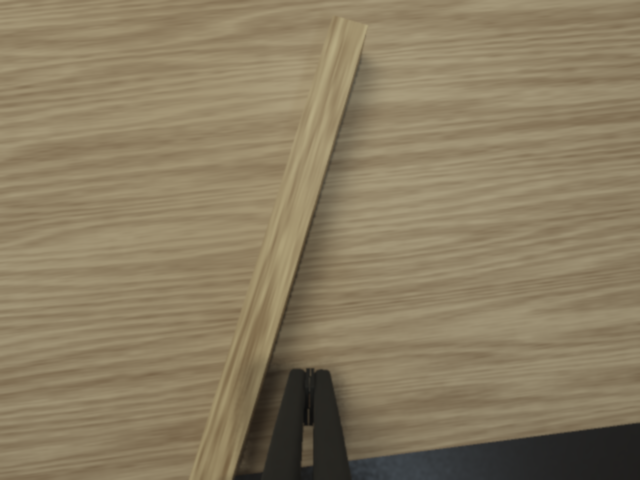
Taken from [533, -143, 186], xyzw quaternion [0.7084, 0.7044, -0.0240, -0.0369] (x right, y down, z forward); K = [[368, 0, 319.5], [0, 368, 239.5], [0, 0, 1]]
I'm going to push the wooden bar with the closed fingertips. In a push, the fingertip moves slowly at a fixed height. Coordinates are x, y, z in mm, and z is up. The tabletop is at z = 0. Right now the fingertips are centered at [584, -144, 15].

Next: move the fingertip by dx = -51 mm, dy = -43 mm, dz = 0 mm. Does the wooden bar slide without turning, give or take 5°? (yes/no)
no

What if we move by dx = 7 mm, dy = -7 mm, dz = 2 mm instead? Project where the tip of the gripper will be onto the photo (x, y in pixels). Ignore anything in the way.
[294, 403]

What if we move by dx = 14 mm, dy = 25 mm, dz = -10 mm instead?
[363, 410]

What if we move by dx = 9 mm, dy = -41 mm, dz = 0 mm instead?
[216, 407]
